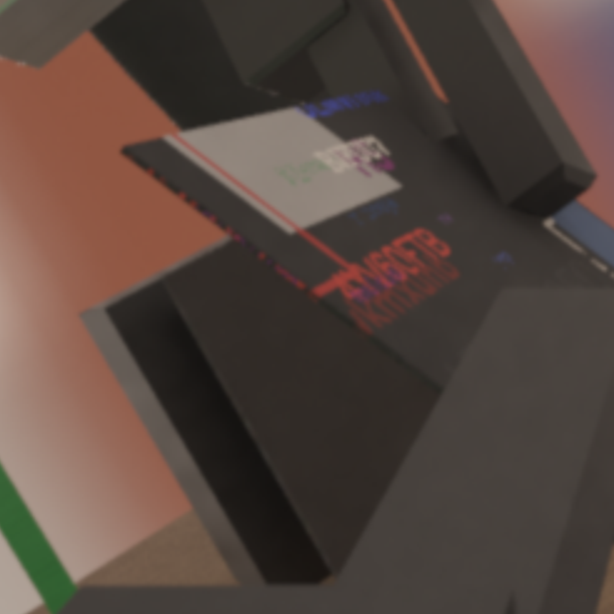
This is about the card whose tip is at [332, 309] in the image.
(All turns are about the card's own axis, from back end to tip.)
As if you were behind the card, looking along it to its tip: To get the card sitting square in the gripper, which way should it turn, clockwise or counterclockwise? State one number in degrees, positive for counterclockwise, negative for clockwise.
17
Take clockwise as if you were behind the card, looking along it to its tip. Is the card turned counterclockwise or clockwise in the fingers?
Clockwise
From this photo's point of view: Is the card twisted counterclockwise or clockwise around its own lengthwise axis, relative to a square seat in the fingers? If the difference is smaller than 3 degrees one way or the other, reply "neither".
Counterclockwise
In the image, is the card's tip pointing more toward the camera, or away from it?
Toward
